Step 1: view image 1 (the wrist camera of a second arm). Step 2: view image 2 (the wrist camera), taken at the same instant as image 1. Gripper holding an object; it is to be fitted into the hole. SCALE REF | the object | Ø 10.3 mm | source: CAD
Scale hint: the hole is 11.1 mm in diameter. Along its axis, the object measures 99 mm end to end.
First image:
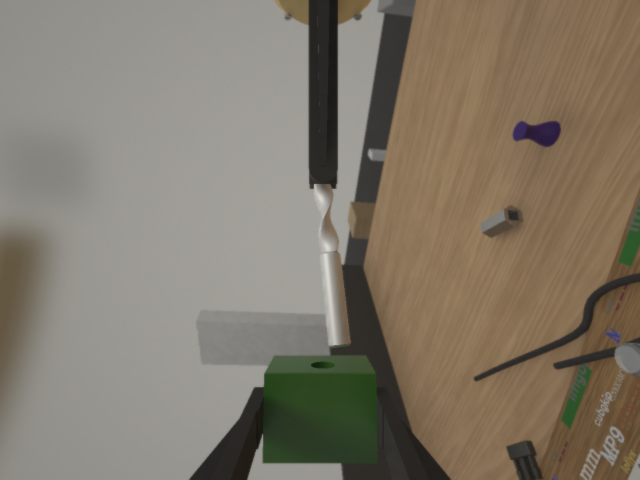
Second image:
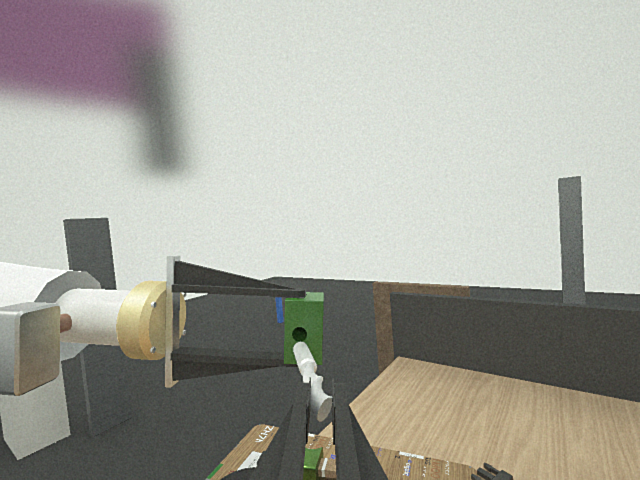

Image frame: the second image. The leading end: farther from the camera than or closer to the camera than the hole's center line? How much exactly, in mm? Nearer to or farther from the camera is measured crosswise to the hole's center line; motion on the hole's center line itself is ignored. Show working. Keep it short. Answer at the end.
The second image: leading end at (300,348), hole at (299,334)
The first image: leading end at (339,346), hole at (322,365)
Let g be the gap along the axis, d the offset away from the second image's camera, and s the offset to the right in the second image
s ≈ 3.0 mm
In the second image it looks 9.4 mm out along the axis: 0.3 g + 0.95 d - 0.02 s = 9.4
In the first image it looks 8.0 mm out along the axis: 0.96 g - 0.05 d + 0.27 s = 8.0
Solving: g = 7.9 mm, d = 7.5 mm
=> 7.5 mm farther

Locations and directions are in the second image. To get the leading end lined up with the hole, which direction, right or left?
left

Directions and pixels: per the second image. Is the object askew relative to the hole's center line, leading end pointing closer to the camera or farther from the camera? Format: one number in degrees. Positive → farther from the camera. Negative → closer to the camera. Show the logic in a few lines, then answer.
Leading end at (300,348)
50 mm back along its center line: (309,371)
If it were straight, that would be at (293,380)
The difference has a component of 11.5 px closer to the camera
At about 1.78 px/mm, that's 11.5 / 1.78 = 6.5 mm
Its back end leans asin(6.5 / 50) = 7° that way, so its leading end points farther from the camera
=> 7
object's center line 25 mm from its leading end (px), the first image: (334,292)
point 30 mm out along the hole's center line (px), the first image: (322,298)
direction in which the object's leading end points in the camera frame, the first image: [0.09, 0.96, -0.26]
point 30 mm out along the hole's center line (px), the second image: (295,348)
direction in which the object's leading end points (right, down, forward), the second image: [-0.16, 0.08, 0.98]
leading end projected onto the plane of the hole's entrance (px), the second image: (301,345)
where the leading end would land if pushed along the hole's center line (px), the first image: (339,364)

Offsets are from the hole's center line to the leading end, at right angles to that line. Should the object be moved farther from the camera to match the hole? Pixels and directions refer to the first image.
No
